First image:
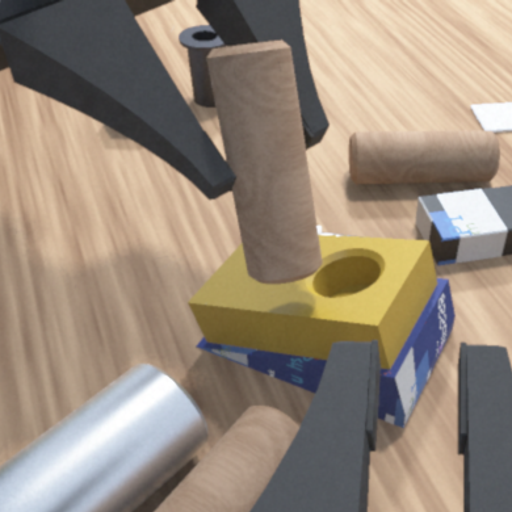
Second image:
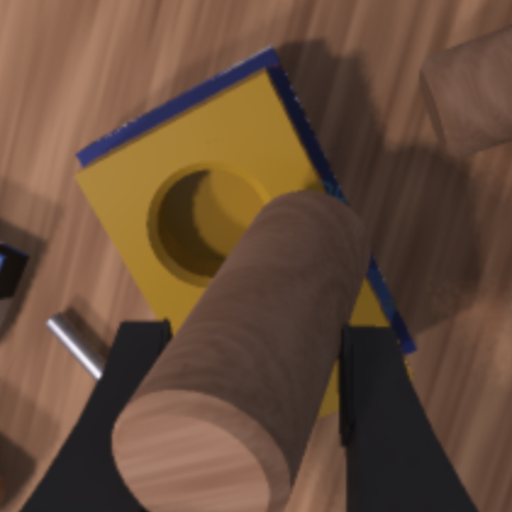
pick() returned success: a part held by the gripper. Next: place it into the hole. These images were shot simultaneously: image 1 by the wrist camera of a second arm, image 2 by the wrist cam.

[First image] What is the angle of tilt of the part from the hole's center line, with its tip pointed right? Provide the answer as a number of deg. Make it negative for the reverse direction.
-9
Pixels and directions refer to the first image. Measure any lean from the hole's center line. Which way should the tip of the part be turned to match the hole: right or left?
Right
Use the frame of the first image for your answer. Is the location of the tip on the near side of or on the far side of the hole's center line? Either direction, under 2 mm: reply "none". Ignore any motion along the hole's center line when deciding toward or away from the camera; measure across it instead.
near side
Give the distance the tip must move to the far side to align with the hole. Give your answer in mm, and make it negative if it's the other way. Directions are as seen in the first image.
8.1
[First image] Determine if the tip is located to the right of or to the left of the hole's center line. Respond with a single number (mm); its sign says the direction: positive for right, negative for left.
-17.4
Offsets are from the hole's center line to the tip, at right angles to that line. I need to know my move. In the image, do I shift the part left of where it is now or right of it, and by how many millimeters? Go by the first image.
Right of it, 17.4 mm
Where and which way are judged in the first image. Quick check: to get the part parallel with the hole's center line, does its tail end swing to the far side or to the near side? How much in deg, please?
near side, 15°
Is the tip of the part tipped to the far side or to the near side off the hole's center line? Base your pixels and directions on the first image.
near side
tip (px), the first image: [286, 273]
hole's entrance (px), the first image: [345, 271]
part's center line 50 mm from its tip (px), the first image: [257, 101]
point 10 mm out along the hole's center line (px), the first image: [337, 246]
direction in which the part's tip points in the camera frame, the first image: [0.12, 0.92, 0.36]
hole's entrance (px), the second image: [211, 227]
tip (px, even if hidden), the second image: [310, 243]
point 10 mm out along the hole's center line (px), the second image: [207, 240]
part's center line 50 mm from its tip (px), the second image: [230, 404]
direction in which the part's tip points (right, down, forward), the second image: [0.33, -0.48, 0.81]
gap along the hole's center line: 11.4 mm
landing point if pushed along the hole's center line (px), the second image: [308, 227]
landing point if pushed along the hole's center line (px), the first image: [296, 302]
